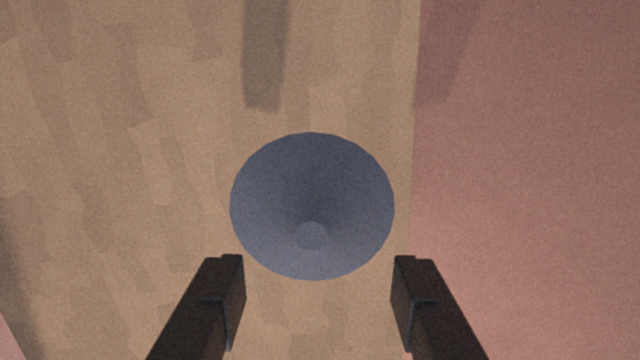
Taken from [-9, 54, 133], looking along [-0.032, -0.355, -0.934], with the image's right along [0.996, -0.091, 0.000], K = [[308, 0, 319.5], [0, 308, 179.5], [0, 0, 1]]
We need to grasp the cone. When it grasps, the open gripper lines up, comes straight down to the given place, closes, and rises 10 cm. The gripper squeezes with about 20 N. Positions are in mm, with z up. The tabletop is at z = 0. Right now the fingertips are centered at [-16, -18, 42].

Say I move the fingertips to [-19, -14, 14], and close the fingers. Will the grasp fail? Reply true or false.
true

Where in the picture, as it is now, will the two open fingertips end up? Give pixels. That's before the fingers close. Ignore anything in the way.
[251, 227] and [371, 228]
